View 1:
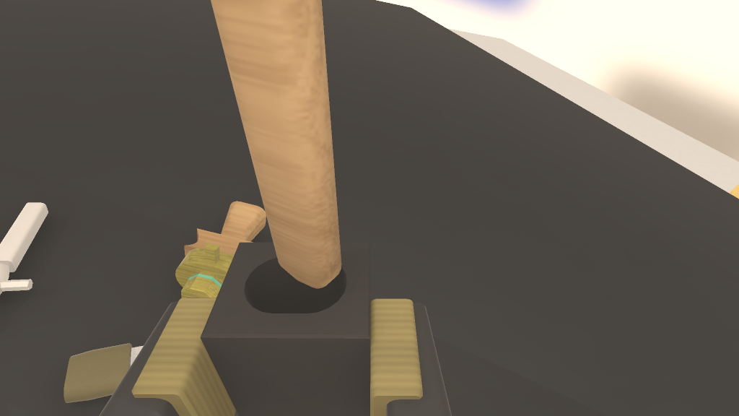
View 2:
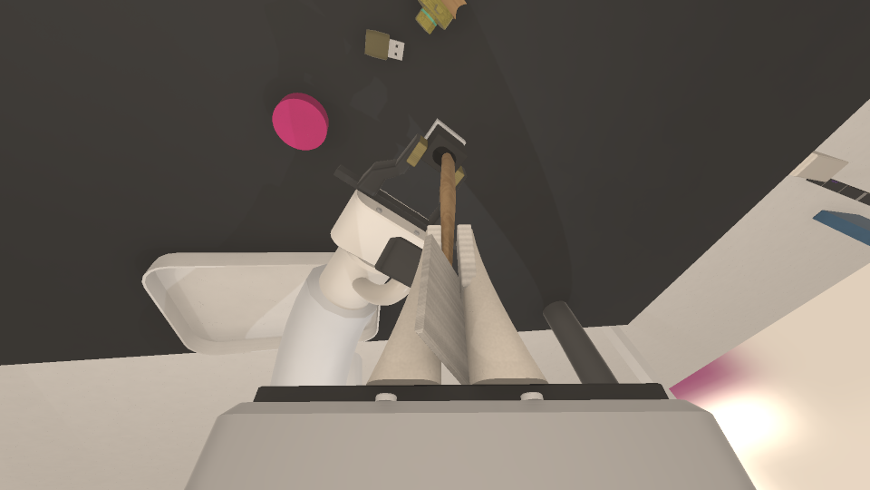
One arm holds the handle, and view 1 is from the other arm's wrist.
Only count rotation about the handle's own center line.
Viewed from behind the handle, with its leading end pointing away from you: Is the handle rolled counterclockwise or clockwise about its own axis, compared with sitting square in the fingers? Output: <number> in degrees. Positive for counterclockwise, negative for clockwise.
25

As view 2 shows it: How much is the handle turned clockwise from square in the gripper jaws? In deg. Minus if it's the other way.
-25

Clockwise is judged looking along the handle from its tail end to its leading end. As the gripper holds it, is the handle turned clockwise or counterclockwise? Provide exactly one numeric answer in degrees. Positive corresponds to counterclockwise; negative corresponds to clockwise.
25
